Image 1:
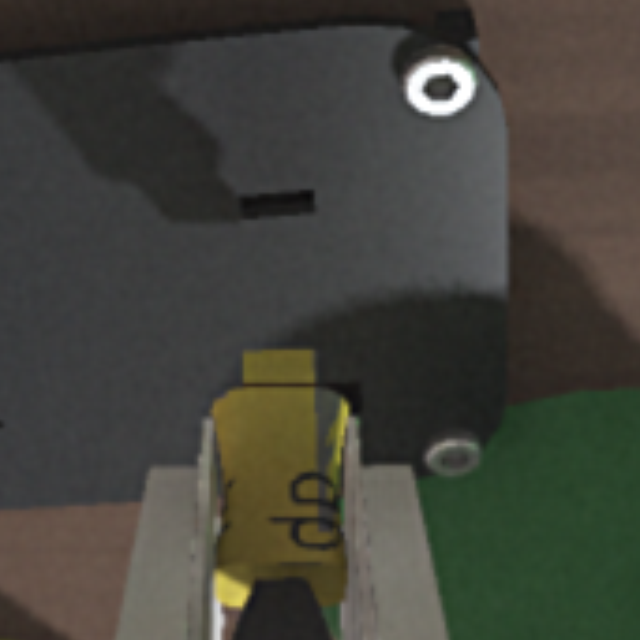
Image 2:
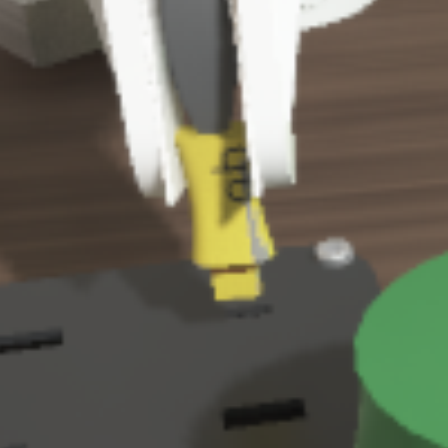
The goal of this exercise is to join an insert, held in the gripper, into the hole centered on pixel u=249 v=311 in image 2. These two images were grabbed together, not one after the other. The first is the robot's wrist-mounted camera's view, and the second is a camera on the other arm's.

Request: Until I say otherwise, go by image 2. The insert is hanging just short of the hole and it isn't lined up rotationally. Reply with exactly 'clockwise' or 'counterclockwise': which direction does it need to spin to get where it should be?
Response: counterclockwise
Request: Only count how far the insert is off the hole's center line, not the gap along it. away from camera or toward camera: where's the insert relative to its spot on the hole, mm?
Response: toward camera, 10.0 mm
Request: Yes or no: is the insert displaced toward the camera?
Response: Yes
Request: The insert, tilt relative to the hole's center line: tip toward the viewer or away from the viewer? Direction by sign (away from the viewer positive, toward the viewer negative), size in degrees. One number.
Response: -3
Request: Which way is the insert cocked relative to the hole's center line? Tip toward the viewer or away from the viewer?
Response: Toward
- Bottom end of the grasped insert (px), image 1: [279, 360]
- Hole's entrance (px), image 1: [277, 204]
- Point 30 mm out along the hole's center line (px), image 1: [282, 487]
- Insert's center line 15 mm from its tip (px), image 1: [280, 496]
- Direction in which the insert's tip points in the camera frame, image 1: [0.00, -0.66, 0.75]
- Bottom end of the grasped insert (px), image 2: [238, 294]
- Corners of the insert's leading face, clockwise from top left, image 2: [217, 291], [261, 287], [261, 296], [216, 300]
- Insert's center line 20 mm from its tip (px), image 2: [218, 157]
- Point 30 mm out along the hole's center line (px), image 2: [221, 120]
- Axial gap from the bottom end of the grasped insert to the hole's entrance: 8.9 mm
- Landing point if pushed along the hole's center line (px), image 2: [247, 348]
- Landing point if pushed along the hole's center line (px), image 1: [278, 286]
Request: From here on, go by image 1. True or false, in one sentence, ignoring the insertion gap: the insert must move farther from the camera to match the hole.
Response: False, it must not move farther from the camera.
